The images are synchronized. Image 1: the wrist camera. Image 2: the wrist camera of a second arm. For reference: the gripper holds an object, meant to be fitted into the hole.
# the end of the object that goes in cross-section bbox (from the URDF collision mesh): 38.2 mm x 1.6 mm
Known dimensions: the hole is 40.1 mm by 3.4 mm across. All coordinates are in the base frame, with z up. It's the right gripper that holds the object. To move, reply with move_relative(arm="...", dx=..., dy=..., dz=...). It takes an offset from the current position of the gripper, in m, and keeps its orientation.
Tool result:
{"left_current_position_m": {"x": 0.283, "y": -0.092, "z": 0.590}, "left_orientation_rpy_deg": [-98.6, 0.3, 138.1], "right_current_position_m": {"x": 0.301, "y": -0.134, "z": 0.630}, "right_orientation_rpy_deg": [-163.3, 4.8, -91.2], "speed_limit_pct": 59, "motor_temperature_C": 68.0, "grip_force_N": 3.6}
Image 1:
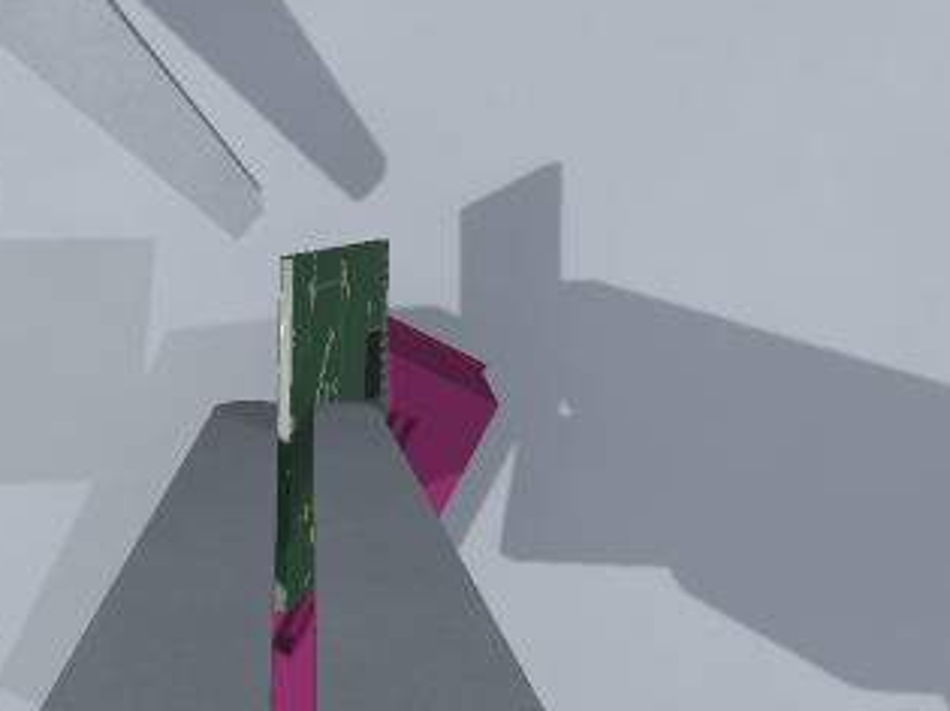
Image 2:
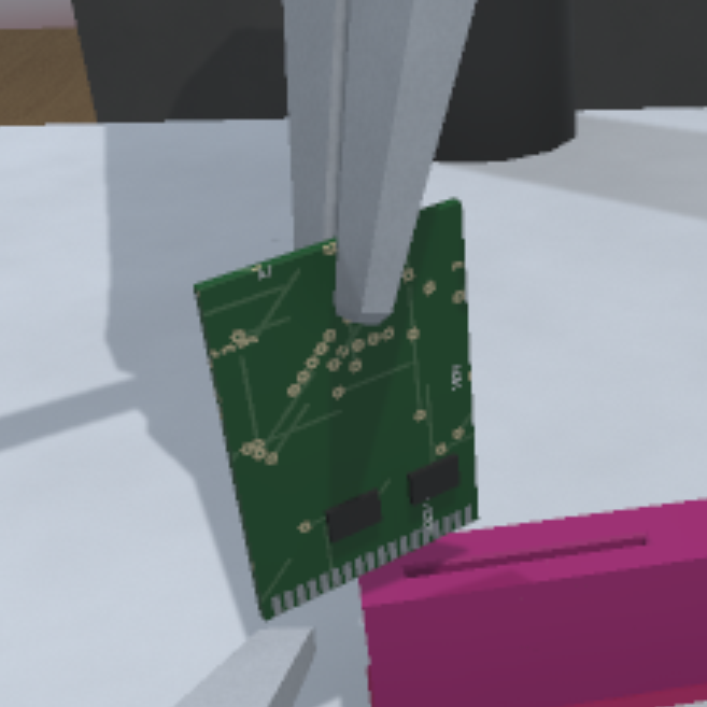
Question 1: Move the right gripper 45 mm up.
move_relative(arm="right", dx=0.000, dy=0.000, dz=0.045)
